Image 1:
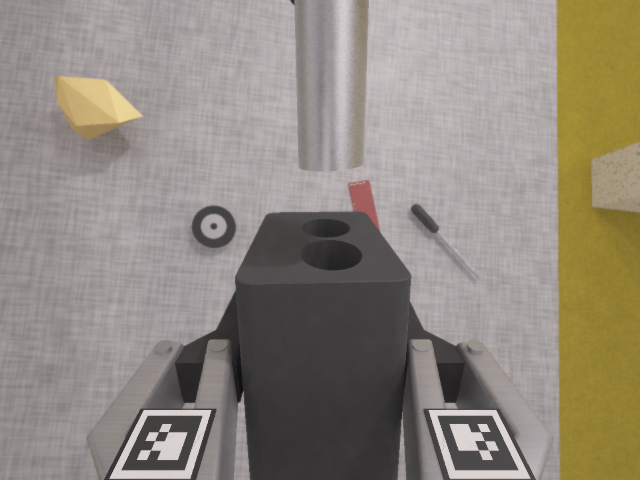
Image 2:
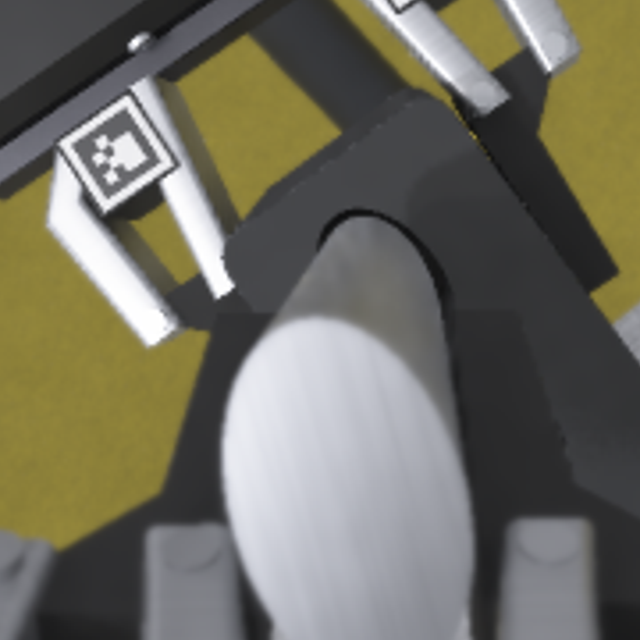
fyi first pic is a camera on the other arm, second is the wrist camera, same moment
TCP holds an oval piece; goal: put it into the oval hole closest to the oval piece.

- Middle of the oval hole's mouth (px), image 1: (331, 253)
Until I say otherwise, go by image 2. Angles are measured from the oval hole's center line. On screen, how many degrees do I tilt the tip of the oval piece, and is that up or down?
2°, up
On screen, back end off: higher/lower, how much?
Higher, 2°
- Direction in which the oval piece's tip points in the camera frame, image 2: [0.02, -0.02, 1.00]
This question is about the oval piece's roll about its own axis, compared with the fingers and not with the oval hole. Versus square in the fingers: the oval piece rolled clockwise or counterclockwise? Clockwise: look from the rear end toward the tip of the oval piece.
Counterclockwise
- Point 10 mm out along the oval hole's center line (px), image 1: (331, 220)
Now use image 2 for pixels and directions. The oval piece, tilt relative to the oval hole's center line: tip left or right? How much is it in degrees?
Right, 2°
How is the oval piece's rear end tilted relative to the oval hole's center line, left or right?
Left
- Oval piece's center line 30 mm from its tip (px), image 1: (332, 40)
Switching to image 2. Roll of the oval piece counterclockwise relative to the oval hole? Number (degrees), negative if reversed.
-21
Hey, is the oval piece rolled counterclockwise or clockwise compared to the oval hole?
Clockwise
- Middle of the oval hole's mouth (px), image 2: (386, 287)
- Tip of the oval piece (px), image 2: (379, 309)
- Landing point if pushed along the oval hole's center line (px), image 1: (331, 255)
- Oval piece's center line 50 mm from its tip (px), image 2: (368, 382)
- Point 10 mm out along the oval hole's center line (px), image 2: (387, 299)
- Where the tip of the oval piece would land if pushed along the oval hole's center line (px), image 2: (379, 278)
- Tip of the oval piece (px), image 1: (332, 164)
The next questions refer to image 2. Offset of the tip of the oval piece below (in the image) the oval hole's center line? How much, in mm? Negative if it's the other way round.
-1
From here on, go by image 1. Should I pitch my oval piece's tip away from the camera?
No.
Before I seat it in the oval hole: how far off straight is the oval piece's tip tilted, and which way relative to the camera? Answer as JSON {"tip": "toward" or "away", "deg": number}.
{"tip": "away", "deg": 3}
